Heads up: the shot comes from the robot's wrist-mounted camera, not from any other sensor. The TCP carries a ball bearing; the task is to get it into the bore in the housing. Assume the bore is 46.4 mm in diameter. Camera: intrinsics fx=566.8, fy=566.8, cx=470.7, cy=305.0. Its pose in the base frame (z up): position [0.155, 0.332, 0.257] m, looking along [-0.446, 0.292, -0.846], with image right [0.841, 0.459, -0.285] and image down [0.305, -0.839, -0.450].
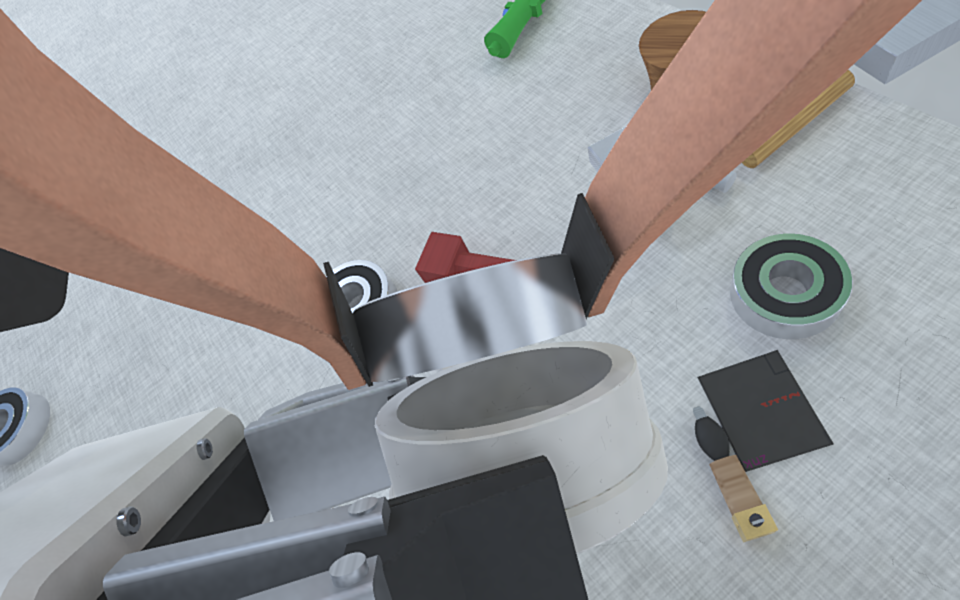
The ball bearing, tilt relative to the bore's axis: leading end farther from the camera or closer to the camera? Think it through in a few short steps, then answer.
Leading end at [478, 352]
10 mm back along its center line: [466, 305]
If it were straight, that would be at [466, 306]
The difference has a component of 1.2 px farther from the camera
At about 0.69 px/mm, that's 1.2 / 0.69 = 1.7 mm
Its rear end leans asin(1.7 / 10) = 10° that way, so its leading end points closer to the camera
Answer: closer
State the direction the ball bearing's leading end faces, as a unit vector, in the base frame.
[0.52, -0.70, -0.48]
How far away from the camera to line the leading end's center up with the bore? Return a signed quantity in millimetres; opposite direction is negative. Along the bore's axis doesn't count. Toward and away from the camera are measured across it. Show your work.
Leading end at [478, 352], bore at [502, 382]
Gap along the axis ≈ 7.9 mm
Pushed straight in, it lands at [488, 387]
Its miss has a component of 1.2 px closer to the camera
Scale that way ≈ 1.36 px/mm
Offset = 1.2 / 1.36 = 0.9 mm
Answer: 0.9
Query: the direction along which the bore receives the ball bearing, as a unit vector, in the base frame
[0.44, -0.65, -0.62]
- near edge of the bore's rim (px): [513, 419]
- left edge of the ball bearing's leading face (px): [373, 379]
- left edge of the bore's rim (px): [397, 409]
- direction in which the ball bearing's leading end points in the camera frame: [0.25, 0.97, -0.04]
